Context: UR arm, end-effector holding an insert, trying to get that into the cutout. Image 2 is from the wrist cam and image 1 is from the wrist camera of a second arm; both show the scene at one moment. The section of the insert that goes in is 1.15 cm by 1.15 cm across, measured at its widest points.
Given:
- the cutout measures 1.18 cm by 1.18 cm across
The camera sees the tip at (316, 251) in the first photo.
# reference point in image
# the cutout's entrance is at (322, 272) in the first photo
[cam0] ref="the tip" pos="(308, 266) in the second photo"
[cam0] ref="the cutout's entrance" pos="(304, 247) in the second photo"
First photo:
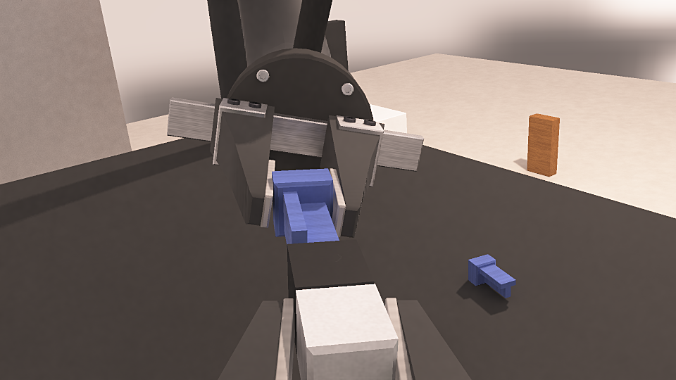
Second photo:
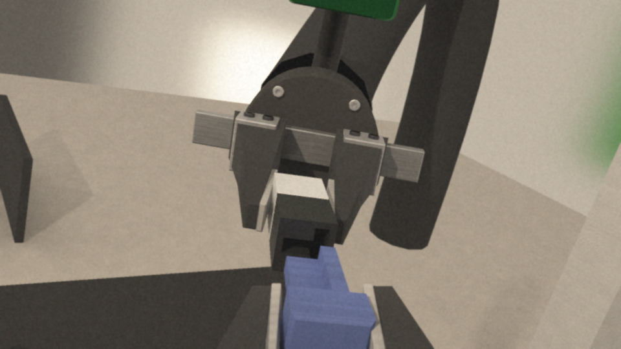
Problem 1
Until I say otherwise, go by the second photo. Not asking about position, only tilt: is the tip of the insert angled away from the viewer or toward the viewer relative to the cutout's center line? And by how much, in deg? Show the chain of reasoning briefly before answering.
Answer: If it were straight, the insert would be seen about 28° from end-on
It's seen about 28° from end-on
Its rear end leans 28 - 28 = 0°
Answer: 0 degrees
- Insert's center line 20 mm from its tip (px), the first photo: (306, 216)
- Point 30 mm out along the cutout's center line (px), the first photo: (306, 216)
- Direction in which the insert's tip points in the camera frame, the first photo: [0.16, 0.37, -0.91]
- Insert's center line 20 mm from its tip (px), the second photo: (317, 310)
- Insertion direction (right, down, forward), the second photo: [-0.10, -0.32, 0.94]
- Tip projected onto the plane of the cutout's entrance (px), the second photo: (304, 247)
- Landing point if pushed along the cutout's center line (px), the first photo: (322, 272)
